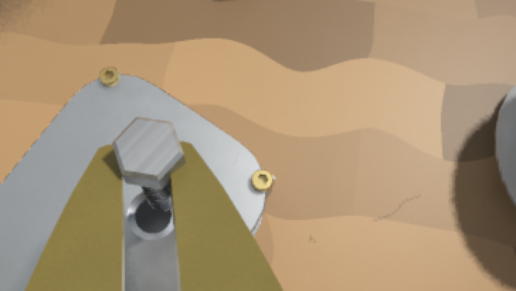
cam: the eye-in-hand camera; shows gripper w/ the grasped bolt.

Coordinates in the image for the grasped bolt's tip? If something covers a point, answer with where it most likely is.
(162, 195)
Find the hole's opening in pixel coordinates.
(152, 214)
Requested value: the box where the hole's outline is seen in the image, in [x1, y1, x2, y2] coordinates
[134, 196, 171, 232]
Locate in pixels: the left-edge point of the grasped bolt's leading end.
(146, 196)
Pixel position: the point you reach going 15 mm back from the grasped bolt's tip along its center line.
(155, 173)
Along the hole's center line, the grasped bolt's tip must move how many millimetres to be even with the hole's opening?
Can't tell exactly when looking along the axis: probably 0 to 12 mm. A side view would help.
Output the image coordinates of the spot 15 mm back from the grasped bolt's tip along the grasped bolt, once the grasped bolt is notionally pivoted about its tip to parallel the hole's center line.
(155, 177)
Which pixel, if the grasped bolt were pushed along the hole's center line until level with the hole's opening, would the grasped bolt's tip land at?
(166, 205)
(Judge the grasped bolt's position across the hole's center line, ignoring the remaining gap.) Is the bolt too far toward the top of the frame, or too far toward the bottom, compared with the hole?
Too far toward the top
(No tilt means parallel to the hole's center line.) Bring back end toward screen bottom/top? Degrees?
Toward screen bottom, 4°
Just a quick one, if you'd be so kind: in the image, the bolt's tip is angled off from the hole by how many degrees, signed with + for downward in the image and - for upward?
+4°
